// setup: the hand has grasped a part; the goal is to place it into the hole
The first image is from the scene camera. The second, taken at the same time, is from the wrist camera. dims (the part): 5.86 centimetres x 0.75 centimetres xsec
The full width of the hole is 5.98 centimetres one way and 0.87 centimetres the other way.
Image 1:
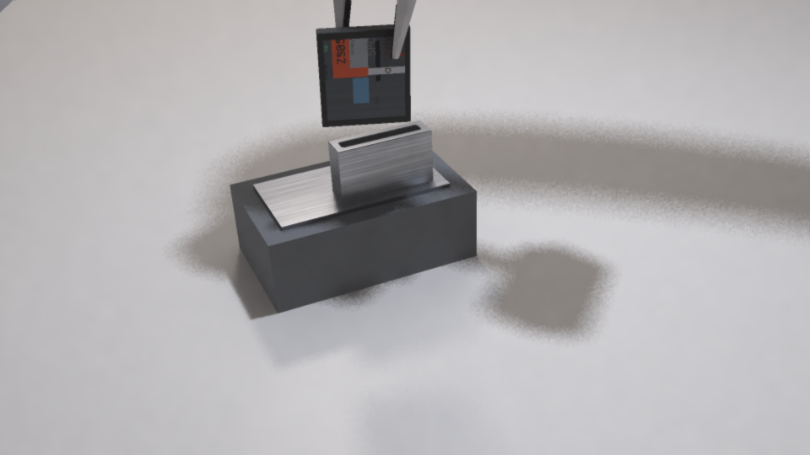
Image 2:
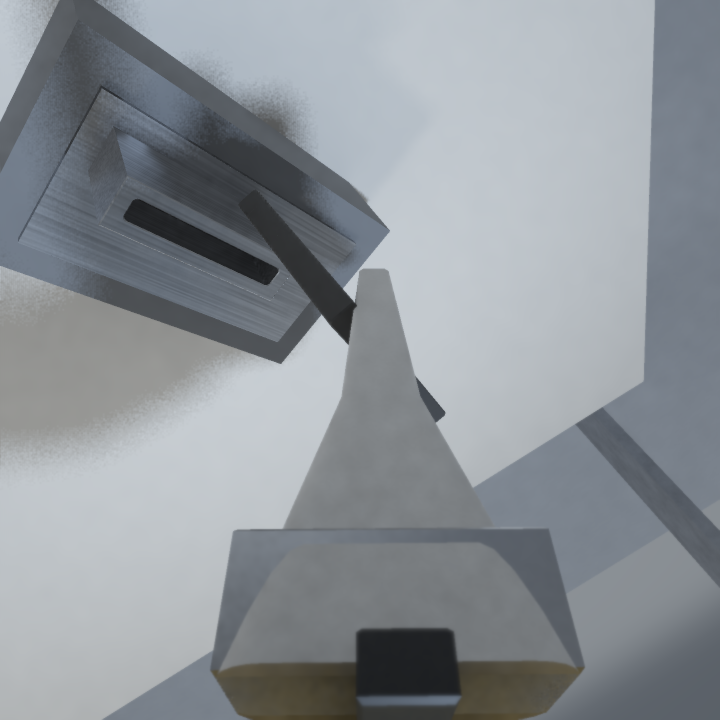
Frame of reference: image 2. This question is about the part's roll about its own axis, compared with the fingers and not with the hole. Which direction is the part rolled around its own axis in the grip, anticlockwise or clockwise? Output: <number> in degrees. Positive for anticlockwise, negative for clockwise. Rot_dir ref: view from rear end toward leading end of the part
29
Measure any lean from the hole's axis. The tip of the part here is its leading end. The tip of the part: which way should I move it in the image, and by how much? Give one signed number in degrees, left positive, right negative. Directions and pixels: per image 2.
-5°
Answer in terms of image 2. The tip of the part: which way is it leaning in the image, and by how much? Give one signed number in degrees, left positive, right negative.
5°
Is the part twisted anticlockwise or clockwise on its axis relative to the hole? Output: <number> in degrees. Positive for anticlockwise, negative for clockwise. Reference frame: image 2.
-18
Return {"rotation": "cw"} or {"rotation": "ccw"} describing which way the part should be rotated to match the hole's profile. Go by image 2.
{"rotation": "ccw"}
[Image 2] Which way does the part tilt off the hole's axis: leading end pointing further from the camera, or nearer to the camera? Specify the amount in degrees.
3° further
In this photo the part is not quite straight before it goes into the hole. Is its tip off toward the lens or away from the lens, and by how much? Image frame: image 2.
Away from the lens, 3°
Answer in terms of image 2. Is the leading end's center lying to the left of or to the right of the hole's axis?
Right
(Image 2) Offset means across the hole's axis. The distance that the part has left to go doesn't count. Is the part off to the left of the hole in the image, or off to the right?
It's off to the right.
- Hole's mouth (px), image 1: (380, 135)
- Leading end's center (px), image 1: (366, 122)
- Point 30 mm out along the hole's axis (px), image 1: (377, 96)
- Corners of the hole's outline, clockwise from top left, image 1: (337, 142), (416, 124), (421, 129), (342, 147)
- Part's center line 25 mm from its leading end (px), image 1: (365, 88)
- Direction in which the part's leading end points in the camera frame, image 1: [0.01, 0.81, 0.59]
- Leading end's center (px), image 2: (298, 256)
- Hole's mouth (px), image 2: (208, 247)
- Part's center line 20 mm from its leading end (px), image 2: (322, 286)
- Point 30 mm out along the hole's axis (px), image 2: (229, 295)
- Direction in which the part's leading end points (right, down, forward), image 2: [-0.45, -0.58, 0.68]
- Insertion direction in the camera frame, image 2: [-0.39, -0.65, 0.65]
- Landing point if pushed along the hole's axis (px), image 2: (278, 223)
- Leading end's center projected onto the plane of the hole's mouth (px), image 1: (368, 152)
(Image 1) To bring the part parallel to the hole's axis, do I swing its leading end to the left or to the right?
Right
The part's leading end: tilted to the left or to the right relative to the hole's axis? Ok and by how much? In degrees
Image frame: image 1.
2° left
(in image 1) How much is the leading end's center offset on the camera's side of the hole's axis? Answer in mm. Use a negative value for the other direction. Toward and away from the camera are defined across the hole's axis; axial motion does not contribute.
25.1
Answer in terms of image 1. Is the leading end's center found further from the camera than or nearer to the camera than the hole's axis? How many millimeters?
25.1 mm nearer
